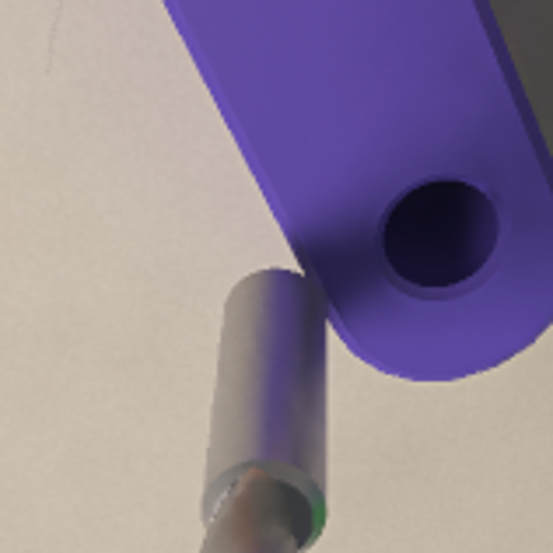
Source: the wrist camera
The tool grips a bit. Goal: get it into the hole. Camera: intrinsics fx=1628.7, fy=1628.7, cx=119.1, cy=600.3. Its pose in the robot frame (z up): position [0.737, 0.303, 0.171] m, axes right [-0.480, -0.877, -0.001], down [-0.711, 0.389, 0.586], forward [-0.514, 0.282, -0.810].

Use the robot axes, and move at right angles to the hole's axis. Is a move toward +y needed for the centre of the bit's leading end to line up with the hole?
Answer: no
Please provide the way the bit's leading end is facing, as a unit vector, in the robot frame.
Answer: [-0.03, -0.10, -0.99]
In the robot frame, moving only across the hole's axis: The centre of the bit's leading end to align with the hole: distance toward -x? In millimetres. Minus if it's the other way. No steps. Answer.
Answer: 2.2
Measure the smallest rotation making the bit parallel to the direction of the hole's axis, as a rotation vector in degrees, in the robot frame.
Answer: [6, -2, 0]
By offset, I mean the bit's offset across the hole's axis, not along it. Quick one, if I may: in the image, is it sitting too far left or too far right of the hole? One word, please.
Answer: left
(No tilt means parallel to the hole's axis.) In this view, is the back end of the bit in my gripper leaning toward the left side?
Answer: Yes
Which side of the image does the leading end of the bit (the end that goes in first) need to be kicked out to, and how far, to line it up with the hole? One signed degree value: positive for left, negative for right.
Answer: 6°
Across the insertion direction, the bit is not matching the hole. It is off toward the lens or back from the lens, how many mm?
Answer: Back from the lens, 0.7 mm.
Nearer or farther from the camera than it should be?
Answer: farther
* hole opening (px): (442, 239)
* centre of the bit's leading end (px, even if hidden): (275, 311)
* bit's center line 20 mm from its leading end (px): (269, 416)
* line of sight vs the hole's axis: 26°
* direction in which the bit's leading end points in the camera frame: [0.10, -0.60, 0.79]
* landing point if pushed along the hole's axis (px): (273, 298)
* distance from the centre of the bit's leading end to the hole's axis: 17.3 mm
